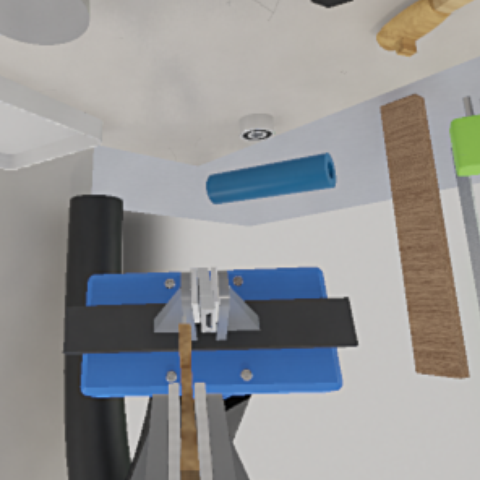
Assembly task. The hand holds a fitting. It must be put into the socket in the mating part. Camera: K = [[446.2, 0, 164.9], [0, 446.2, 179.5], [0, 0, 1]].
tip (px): (184, 321)
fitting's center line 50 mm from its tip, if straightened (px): (186, 440)
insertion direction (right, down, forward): [0.04, -0.11, 0.99]
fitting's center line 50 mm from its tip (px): (189, 460)
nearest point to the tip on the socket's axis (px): (209, 321)

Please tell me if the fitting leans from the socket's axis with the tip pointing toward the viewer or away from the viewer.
toward

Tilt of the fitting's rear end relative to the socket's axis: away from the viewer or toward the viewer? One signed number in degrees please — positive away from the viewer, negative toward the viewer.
5
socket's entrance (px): (209, 320)

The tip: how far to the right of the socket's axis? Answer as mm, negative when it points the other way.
-7.1

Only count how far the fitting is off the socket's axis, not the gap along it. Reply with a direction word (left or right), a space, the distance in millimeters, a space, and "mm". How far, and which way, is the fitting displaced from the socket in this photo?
left 7.1 mm

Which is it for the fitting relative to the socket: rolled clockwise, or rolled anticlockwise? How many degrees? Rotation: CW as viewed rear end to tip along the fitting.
Can't tell exactly from this view: probably between 21 degrees clockwise and 7 degrees anticlockwise. I'd look again from closer, or from another side.
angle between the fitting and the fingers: 5 degrees
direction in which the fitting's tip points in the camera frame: [0.02, -0.19, 0.98]
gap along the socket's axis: 0.5 mm
